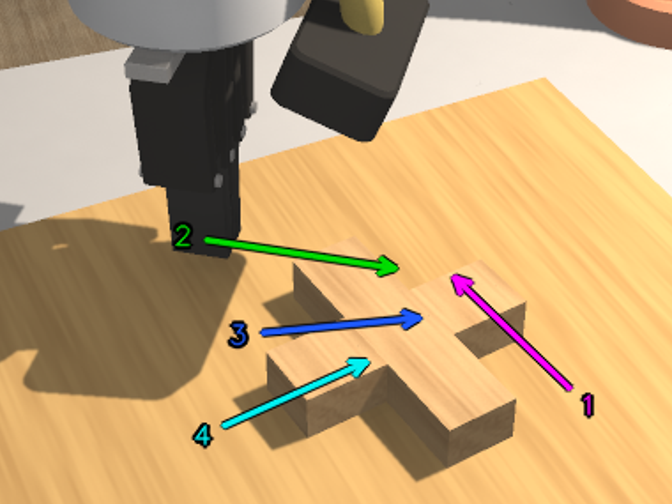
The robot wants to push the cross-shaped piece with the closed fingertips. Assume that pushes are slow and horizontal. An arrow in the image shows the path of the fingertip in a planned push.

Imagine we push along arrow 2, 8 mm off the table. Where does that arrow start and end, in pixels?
From (207, 240) to (394, 268)

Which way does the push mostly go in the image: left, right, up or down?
right

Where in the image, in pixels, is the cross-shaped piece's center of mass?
(398, 344)

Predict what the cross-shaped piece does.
It slides, and turns clockwise by about 30° (seen from above).
